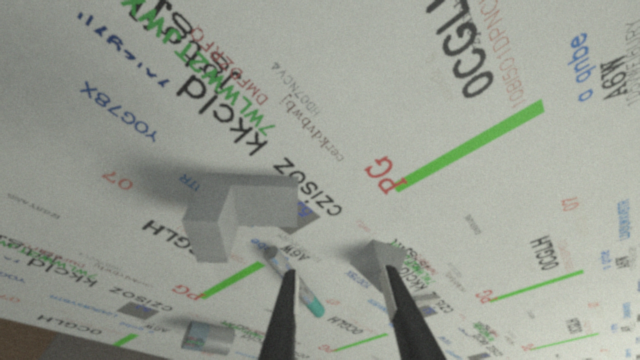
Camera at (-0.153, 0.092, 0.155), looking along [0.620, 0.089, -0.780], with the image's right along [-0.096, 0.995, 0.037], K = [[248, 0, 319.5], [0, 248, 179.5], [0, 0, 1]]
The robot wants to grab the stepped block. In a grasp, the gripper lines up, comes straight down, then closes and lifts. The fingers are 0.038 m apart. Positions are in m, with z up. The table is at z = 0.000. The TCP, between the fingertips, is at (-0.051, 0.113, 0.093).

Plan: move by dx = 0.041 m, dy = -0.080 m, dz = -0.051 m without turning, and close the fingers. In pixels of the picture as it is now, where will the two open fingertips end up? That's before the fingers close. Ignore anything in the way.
(181, 236) and (236, 234)

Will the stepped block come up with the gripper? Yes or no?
Yes

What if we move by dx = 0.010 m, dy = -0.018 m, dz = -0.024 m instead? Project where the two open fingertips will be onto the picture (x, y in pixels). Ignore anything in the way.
(266, 244) and (335, 241)

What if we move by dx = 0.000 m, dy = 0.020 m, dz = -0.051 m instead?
(332, 199) and (393, 197)
